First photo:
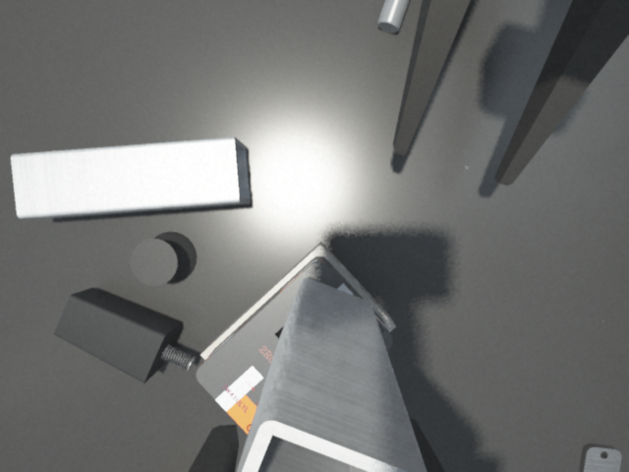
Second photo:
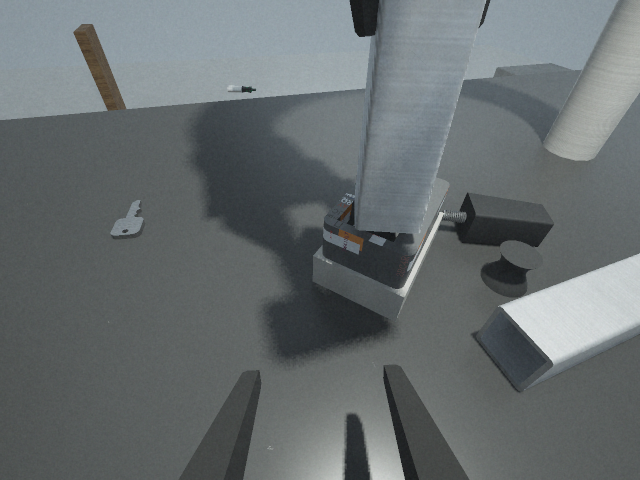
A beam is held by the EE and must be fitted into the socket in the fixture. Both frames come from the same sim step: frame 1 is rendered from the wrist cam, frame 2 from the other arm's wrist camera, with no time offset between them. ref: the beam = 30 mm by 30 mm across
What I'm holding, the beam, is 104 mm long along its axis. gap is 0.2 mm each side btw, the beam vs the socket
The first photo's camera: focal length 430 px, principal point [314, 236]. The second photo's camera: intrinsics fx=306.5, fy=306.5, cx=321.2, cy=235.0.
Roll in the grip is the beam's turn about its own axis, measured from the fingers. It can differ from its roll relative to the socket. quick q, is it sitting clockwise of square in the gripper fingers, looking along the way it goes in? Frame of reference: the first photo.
yes

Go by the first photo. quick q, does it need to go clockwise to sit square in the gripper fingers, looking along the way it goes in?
no

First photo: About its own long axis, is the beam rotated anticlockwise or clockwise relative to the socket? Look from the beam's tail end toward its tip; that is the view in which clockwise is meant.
anticlockwise

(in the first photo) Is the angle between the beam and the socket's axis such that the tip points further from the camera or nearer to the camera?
nearer

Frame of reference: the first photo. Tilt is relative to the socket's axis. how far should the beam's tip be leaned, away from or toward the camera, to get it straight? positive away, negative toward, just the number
+4°

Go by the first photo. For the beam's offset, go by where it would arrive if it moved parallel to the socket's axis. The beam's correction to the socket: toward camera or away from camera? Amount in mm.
Away from camera, 7.4 mm.

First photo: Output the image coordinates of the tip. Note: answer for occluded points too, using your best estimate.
[324, 323]

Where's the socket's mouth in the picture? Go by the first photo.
[325, 336]

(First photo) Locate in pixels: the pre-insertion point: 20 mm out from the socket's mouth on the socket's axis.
[325, 352]

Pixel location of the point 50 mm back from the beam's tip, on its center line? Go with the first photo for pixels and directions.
[322, 379]

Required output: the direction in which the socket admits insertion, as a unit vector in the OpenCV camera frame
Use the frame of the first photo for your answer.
[0.03, -0.06, 1.00]

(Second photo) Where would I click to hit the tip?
[385, 213]

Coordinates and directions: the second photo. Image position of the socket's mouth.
[376, 214]

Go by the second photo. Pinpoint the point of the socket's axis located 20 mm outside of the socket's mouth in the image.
[382, 181]

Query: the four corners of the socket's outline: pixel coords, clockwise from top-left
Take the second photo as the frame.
[362, 190], [413, 208], [393, 242], [337, 219]

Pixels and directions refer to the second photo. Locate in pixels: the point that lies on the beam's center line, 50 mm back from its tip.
[404, 107]

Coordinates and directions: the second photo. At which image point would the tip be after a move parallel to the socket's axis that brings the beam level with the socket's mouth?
[382, 222]

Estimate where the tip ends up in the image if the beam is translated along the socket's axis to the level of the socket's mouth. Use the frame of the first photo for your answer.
[325, 319]

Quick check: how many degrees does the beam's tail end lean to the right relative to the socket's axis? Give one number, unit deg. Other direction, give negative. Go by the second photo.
-2

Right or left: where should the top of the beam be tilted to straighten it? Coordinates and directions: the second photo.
right
